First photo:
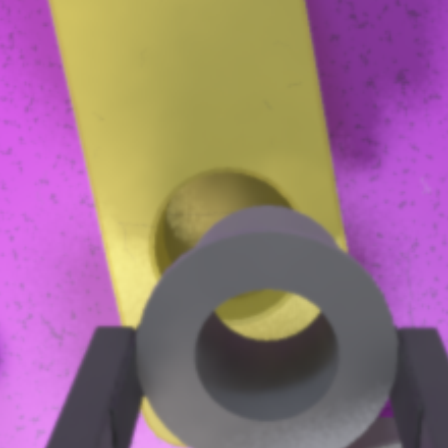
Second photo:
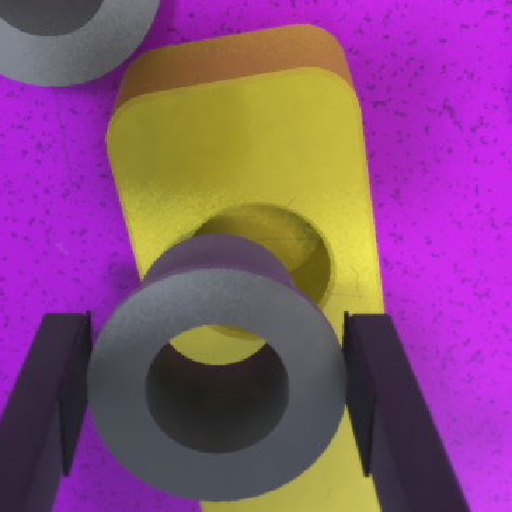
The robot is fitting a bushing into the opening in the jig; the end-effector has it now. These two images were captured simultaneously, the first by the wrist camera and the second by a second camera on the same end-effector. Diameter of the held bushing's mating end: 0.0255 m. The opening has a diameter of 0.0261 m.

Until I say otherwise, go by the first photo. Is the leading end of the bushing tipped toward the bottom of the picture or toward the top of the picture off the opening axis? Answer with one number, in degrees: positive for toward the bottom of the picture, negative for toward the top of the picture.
-9.6

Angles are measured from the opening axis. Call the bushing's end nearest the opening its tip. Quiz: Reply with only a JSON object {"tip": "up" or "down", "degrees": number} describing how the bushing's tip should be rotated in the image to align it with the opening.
{"tip": "down", "degrees": 9.6}

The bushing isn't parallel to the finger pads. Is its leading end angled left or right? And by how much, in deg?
0.0 degrees

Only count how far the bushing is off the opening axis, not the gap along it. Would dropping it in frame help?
No
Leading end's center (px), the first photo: [267, 284]
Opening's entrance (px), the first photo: [229, 248]
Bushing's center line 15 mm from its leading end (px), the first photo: [267, 320]
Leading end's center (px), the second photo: [217, 310]
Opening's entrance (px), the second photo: [255, 274]
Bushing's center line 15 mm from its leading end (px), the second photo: [217, 350]
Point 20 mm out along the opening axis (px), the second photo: [257, 338]
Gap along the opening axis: 17 mm
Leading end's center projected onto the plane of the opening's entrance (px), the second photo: [219, 258]
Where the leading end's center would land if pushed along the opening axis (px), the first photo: [265, 266]

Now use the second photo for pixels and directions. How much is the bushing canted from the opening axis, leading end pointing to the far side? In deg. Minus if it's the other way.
9.6

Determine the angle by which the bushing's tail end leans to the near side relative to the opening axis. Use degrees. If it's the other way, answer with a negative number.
9.6
